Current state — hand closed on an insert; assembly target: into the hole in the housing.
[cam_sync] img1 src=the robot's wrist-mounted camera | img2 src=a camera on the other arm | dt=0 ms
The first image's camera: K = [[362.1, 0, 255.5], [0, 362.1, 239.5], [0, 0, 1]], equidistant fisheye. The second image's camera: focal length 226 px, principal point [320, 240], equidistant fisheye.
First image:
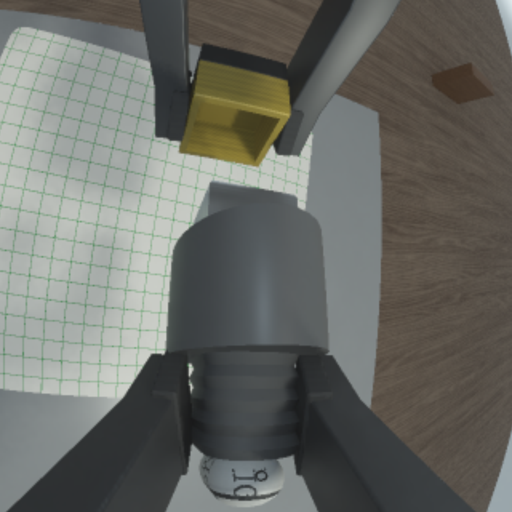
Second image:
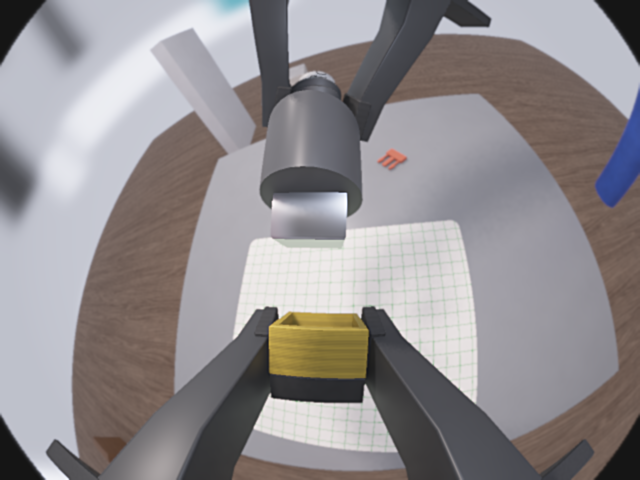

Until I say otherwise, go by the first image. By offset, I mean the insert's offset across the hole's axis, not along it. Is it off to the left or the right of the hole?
right
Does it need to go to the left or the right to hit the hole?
left
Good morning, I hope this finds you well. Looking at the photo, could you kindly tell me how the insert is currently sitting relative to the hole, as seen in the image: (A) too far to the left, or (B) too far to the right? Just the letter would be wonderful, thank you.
B
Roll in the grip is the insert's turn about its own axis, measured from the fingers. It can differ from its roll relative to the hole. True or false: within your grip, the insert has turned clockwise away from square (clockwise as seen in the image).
True
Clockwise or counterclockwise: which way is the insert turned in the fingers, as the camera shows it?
clockwise
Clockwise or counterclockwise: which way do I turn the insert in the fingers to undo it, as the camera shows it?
counterclockwise
